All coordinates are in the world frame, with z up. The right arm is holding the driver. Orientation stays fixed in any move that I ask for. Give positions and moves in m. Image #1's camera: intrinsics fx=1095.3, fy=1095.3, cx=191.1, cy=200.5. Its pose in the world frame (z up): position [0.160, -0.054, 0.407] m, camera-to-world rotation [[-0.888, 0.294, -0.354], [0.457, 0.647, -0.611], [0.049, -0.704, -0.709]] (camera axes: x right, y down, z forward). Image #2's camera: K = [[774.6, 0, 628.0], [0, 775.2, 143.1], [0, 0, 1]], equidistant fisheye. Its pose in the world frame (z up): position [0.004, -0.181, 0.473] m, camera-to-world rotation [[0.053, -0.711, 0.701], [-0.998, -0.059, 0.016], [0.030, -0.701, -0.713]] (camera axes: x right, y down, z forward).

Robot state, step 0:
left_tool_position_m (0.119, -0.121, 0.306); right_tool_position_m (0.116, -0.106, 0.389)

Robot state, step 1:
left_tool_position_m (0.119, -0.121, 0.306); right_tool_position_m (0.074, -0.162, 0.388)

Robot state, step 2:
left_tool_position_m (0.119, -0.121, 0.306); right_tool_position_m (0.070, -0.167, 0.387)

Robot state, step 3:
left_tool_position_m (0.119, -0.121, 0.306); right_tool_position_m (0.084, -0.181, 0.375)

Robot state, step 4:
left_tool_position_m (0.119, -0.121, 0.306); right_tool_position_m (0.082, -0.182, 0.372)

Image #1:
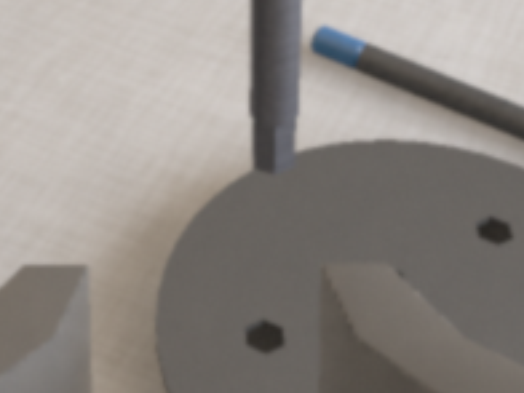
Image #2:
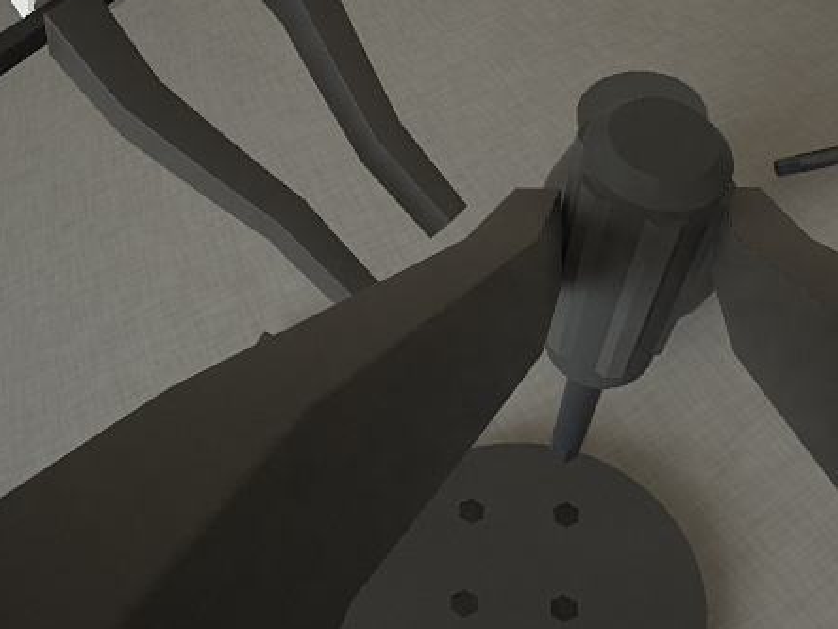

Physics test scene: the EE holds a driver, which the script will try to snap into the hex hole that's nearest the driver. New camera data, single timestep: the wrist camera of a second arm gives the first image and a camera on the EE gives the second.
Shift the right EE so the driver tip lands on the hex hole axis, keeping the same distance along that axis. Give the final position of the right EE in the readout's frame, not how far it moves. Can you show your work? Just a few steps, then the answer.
Now at (0.082, -0.182, 0.372)
Move by (-0.003, 0.001, 0.000)
x: 0.082 - 0.003 = 0.079
y: -0.182 + 0.001 = -0.181
z: 0.372 + 0.000 = 0.372
Answer: (0.079, -0.181, 0.372)
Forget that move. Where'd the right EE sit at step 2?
(0.070, -0.167, 0.387)
